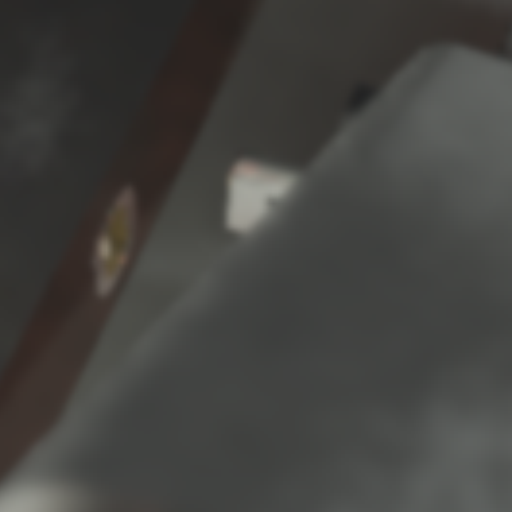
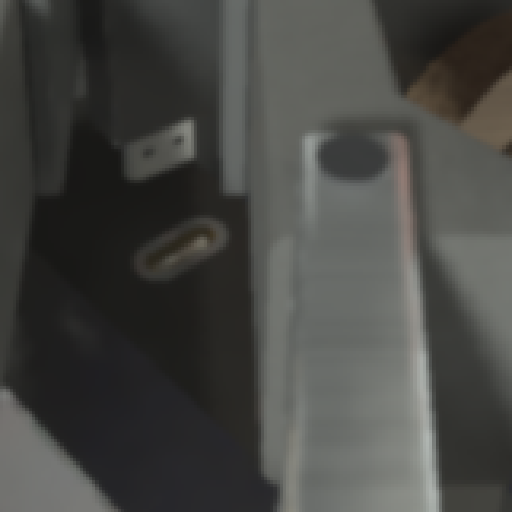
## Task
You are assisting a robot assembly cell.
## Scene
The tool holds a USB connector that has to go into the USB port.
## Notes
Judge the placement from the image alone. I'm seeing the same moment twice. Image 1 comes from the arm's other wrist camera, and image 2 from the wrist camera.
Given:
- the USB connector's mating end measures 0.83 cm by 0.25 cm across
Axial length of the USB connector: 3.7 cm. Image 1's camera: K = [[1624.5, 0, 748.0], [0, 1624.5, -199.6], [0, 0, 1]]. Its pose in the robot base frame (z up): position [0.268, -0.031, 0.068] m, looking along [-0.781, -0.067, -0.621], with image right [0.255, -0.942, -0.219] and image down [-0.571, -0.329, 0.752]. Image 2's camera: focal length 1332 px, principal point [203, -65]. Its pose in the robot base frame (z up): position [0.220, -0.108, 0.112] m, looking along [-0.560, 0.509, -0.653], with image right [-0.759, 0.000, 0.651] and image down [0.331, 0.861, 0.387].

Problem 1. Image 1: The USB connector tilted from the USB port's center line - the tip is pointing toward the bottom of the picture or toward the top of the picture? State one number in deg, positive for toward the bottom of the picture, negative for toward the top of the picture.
1.7
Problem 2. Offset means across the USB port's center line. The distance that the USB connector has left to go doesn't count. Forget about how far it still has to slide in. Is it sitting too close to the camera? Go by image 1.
No
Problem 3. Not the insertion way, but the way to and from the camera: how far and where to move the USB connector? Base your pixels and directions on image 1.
5.1 mm closer to the camera
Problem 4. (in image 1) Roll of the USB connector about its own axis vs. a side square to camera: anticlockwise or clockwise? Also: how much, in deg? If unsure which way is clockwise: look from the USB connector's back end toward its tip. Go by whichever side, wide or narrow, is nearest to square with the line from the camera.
30.1° clockwise
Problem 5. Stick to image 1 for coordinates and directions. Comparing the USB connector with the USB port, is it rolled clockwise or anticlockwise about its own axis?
Clockwise
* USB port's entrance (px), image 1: [115, 241]
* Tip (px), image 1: [233, 188]
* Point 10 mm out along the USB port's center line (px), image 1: [258, 287]
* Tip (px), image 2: [159, 164]
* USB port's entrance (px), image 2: [181, 248]
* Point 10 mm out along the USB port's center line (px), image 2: [180, 175]
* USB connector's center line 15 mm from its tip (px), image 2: [153, 50]
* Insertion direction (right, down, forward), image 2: [0.00, 0.86, 0.51]
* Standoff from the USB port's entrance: 5.2 mm
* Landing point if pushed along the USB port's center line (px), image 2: [160, 201]
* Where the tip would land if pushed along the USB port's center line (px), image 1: [163, 165]
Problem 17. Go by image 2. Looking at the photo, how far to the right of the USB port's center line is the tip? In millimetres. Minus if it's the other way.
-2.1
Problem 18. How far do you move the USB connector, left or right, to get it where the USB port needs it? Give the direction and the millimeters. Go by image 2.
2.1 mm right
